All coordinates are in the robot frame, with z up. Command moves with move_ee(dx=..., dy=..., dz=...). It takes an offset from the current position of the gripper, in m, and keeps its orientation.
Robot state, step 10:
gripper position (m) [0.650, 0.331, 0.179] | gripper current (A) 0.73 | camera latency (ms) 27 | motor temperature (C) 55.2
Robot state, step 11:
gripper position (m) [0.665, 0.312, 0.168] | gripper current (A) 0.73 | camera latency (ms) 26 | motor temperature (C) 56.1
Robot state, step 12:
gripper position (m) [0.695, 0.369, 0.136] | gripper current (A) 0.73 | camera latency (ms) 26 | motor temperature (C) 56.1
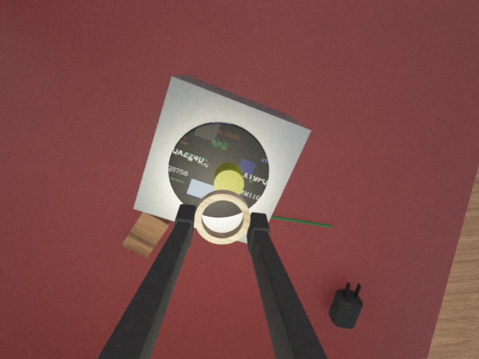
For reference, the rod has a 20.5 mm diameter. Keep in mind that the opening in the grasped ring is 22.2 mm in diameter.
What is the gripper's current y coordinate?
0.369 m

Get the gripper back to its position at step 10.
move_ee(dx=-0.045, dy=-0.038, dz=0.043)
